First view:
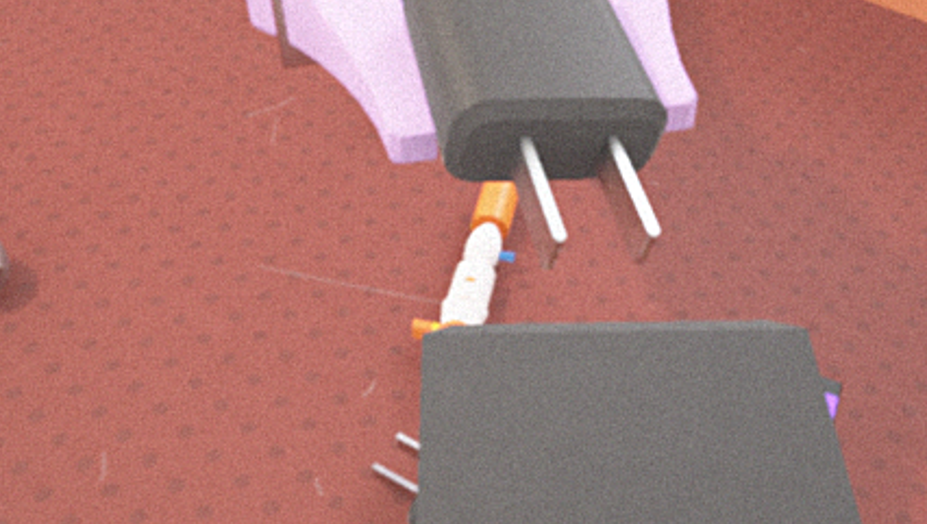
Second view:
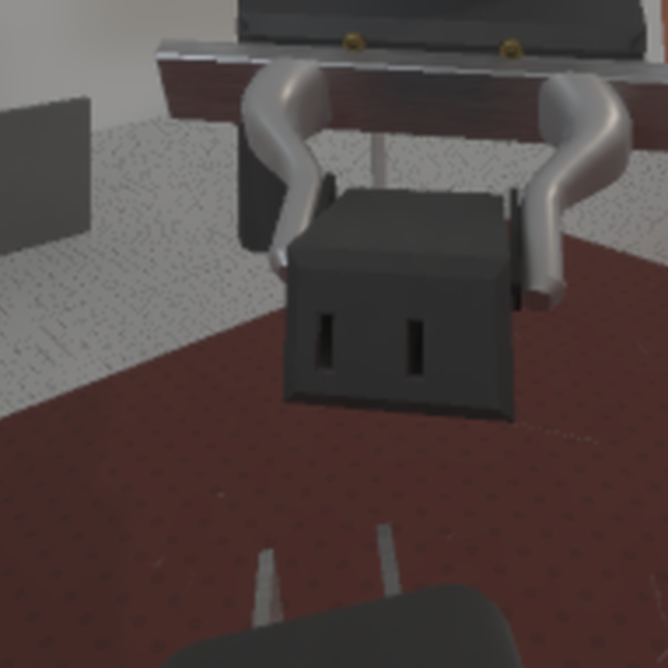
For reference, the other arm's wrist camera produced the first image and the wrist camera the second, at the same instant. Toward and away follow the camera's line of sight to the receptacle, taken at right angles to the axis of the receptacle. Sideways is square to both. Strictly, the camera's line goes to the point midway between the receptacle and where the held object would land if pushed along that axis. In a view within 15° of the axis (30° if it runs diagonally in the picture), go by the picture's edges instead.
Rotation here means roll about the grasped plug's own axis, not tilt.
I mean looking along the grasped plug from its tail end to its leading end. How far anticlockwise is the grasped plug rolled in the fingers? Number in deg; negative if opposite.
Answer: 10

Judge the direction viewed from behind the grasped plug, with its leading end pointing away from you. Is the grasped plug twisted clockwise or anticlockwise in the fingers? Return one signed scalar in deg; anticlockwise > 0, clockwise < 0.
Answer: 10

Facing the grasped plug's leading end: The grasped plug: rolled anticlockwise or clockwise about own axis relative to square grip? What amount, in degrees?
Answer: 10° clockwise
